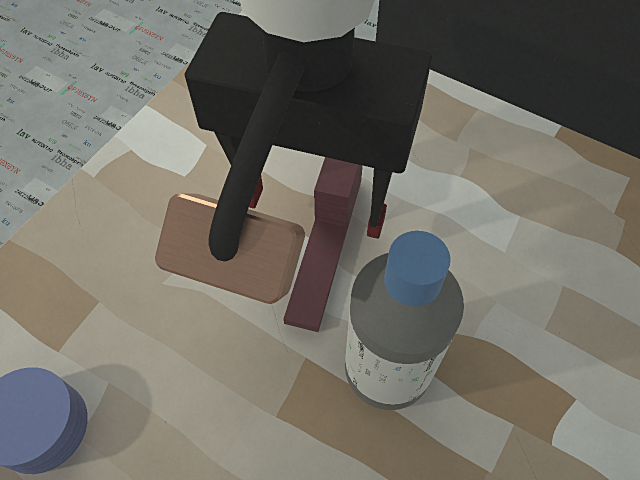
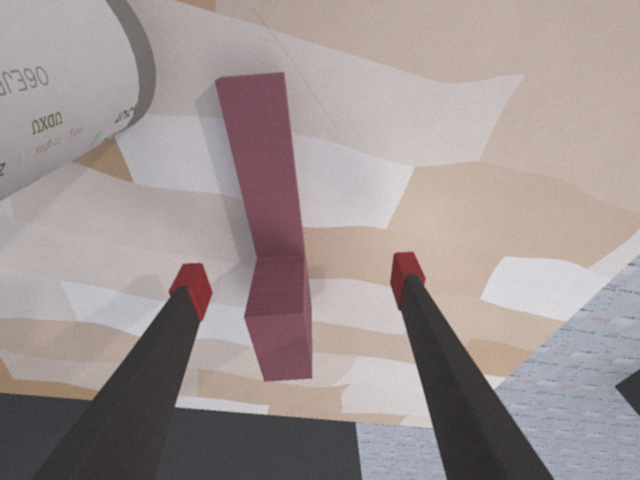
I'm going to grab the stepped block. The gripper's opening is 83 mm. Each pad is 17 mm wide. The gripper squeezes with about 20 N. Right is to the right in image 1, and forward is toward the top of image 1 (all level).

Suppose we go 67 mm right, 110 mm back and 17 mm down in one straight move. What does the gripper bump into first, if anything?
The bottle
